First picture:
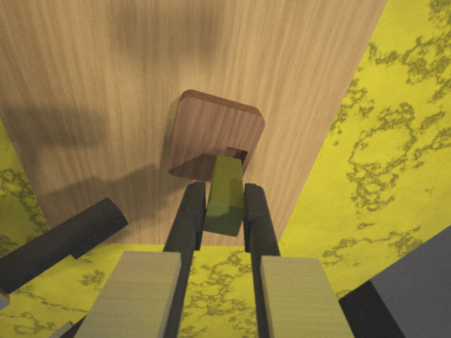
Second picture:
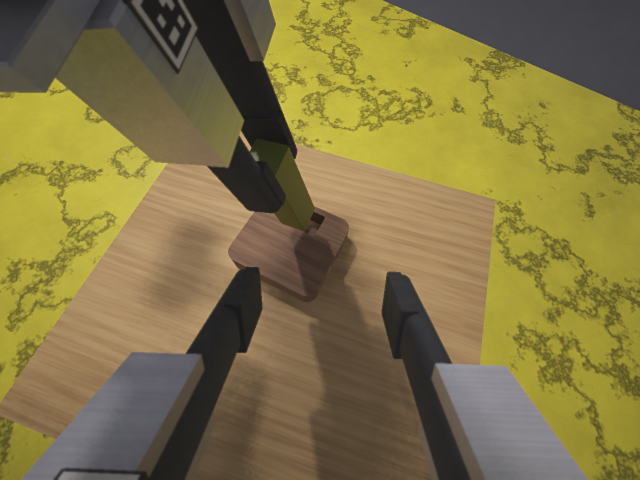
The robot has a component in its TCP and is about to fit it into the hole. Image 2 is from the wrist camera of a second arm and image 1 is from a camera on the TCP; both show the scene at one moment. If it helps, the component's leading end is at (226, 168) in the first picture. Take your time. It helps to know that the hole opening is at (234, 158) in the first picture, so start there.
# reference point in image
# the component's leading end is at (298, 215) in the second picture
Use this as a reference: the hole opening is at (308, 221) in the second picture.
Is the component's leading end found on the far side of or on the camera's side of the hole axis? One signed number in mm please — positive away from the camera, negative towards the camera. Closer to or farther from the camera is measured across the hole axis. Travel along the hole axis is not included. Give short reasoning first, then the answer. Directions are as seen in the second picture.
The second picture: leading end at (298, 215), hole at (308, 221)
The first picture: leading end at (226, 168), hole at (234, 158)
Let g be the gap along the axis, d the offset away from the second picture's camera, and s the offset to the right in the second picture
s ≈ -8.7 mm
In the second picture it looks 5.0 mm out along the axis: 0.49 g + 0.87 d + 0.03 s = 5.0
In the first picture it looks 6.9 mm out along the axis: 0.55 g - 0.05 d + 0.83 s = 6.9
Solving: g = 24.9 mm, d = -8.0 mm
Answer: -8.0
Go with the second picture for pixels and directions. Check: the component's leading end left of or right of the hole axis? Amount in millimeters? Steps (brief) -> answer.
Leading end at (298, 215), hole at (308, 221)
Gap along the axis ≈ 24.9 mm
Pushed straight in, it lands at (299, 230)
Its miss has a component of 9.8 px left
Scale that way ≈ 1.13 px/mm
Offset = 9.8 / 1.13 = 8.7 mm
Answer: 8.7 mm left
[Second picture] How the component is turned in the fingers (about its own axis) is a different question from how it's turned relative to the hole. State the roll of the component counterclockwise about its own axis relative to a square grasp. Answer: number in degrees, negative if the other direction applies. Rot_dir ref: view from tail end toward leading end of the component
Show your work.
Across its leading end, its midline runs from (292, 227) to (303, 203)
Square in the fingers, that would run from (295, 227) to (301, 203)
So it's rolled about 11° clockwise
Answer: -11
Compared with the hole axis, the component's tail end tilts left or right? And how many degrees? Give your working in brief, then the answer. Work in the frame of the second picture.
Leading end at (298, 215)
50 mm back along its center line: (277, 180)
If it were straight, that would be at (294, 175)
The difference has a component of 16.4 px left
At about 1.6 px/mm, that's 16.4 / 1.6 = 10.2 mm
Its tail end leans asin(10.2 / 50) = 12° that way, so its leading end points right
Answer: 12 degrees left
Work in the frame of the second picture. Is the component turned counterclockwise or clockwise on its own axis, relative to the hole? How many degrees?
4 degrees counterclockwise
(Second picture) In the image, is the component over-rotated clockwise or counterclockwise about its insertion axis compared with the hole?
counterclockwise
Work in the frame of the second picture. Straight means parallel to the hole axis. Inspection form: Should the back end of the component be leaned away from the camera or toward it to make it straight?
The back end should be leaned 3° away from the camera.
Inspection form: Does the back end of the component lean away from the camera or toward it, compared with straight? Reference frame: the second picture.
The back end leans 3° toward the camera.
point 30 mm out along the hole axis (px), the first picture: (237, 176)
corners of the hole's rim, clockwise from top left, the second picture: (303, 207), (325, 217), (314, 236), (291, 226)
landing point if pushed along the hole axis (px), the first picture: (224, 153)
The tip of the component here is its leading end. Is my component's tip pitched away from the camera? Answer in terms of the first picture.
Yes.
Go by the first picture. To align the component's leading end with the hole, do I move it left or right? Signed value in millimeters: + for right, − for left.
8.7
